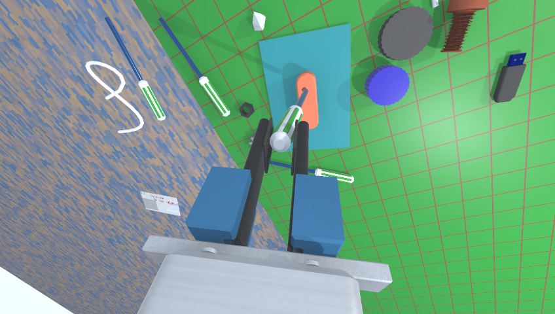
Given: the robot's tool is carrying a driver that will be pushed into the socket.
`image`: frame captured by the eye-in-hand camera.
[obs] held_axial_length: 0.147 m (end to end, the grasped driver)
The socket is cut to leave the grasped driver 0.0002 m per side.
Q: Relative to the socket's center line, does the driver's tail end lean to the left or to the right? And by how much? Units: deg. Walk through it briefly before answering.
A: Tip at (306,91)
50 mm back along its center line: (300,101)
If it were straight, that would be at (303,101)
The difference has a component of 3.3 px to the left
At about 1.01 px/mm, that's 3.3 / 1.01 = 3.3 mm
Its tail end leans asin(3.3 / 50) = 4° that way, so its tip points to the right
Final answer: 4° left
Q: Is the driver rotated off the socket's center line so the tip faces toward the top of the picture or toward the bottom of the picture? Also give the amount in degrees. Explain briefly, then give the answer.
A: Tip at (306,91)
50 mm back along its center line: (300,101)
If it were straight, that would be at (303,101)
The difference has a component of 0.5 px toward the bottom of the picture
At about 1.02 px/mm, that's 0.5 / 1.02 = 0.5 mm
Its tail end leans asin(0.5 / 50) = 1° that way, so its tip points toward the top of the picture
Final answer: 1° up
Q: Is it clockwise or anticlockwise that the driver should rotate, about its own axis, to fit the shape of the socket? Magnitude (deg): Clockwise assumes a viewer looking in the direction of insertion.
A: Unclear from this view: somewhere between 16° clockwise and 32° anticlockwise. I'd look again from closer, or from another side.
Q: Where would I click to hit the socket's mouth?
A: (304,89)
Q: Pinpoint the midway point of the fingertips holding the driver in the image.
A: (283,133)
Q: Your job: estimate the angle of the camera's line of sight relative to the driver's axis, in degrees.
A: 13
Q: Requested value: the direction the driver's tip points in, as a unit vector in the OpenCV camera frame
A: [0.23, -0.49, 0.84]
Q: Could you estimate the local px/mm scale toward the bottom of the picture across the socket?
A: 0.8
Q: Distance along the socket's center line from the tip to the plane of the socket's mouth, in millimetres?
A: Hard to tell when looking along the axis: about 0 to 23 mm. A look from the side would settle it.
